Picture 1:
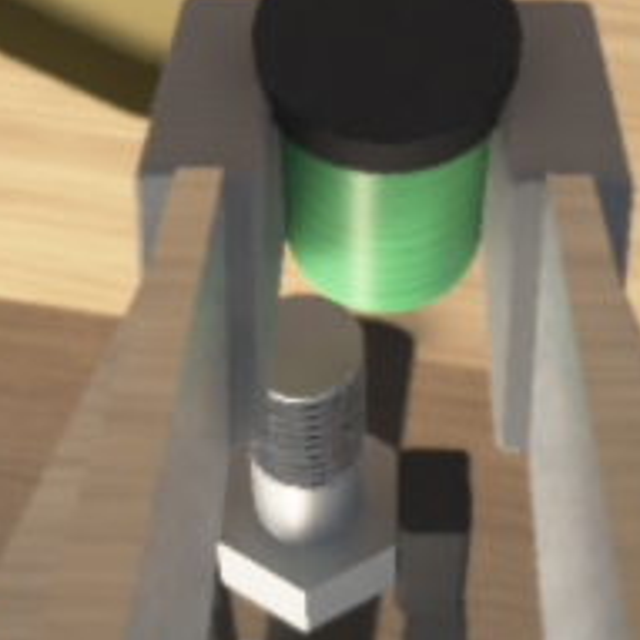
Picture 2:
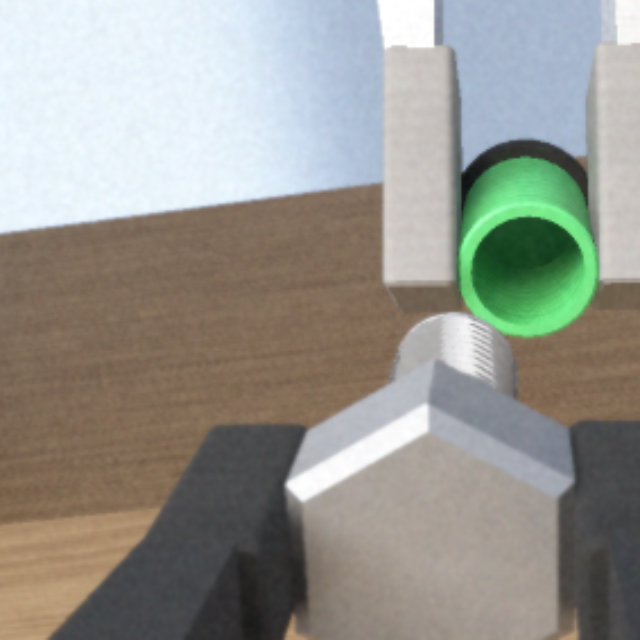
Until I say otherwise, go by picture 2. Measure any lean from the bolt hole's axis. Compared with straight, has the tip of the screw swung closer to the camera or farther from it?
farther

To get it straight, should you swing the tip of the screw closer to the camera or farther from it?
closer

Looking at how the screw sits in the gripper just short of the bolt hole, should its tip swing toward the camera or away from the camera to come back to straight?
Its tip should swing 3.8° toward the camera.

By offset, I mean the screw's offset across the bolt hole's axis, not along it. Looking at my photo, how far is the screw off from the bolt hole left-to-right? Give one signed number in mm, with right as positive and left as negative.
-7 mm

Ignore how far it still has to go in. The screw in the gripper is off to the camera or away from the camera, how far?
Away from the camera, 2 mm.
